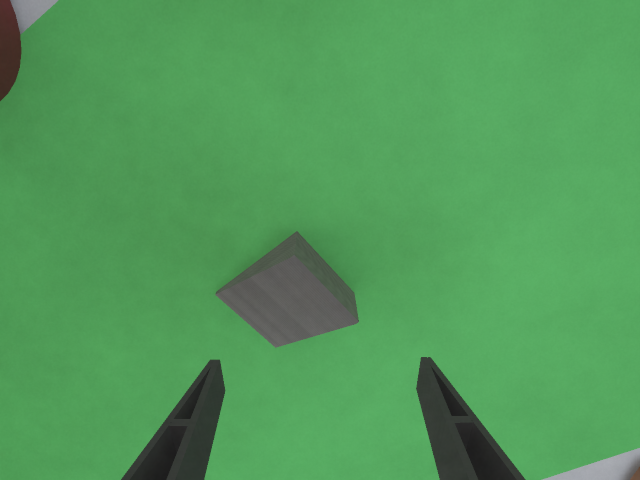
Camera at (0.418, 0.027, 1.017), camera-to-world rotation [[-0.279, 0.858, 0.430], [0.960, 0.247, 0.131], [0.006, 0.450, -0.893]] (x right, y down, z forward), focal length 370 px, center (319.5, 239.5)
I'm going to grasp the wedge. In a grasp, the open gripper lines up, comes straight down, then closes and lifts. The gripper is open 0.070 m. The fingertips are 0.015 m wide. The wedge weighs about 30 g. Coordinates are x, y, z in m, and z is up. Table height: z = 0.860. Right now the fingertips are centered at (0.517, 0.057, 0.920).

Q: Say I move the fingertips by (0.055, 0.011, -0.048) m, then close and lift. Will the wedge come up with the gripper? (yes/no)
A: no

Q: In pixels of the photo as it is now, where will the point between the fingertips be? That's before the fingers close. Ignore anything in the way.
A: (310, 380)

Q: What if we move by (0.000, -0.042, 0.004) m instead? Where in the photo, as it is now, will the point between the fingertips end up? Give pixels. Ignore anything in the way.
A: (200, 359)
